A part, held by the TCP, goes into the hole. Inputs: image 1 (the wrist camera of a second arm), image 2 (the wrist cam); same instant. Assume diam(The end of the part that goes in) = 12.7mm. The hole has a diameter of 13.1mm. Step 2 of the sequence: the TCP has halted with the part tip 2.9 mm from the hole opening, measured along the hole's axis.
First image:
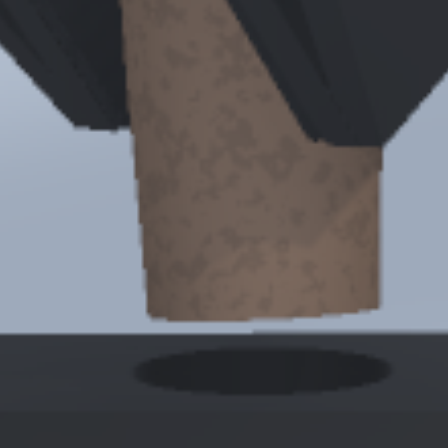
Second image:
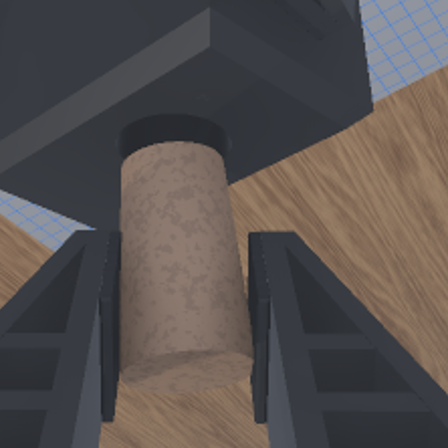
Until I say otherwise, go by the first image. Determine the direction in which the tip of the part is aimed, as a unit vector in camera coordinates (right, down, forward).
[0.04, 1.00, -0.02]
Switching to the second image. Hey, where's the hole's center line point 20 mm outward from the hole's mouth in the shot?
(171, 314)
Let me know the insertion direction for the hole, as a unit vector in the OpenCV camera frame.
[0.00, -0.79, 0.61]
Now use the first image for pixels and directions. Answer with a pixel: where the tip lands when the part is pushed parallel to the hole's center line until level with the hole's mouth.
(264, 369)
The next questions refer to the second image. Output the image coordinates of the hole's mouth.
(173, 145)
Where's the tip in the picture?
(172, 167)
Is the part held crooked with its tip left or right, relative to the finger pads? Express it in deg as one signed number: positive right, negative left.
-4.8
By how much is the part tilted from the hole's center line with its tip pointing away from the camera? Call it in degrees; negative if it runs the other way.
-1.5
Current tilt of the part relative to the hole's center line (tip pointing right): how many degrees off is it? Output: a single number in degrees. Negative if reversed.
-4.8
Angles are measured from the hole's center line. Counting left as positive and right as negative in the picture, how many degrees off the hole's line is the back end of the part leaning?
-4.8°
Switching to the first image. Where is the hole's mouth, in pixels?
(262, 369)
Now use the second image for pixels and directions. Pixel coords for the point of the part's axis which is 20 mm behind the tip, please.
(186, 344)
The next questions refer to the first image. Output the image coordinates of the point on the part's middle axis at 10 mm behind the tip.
(256, 110)
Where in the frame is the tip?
(264, 311)
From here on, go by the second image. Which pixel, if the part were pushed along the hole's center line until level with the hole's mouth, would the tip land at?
(172, 145)
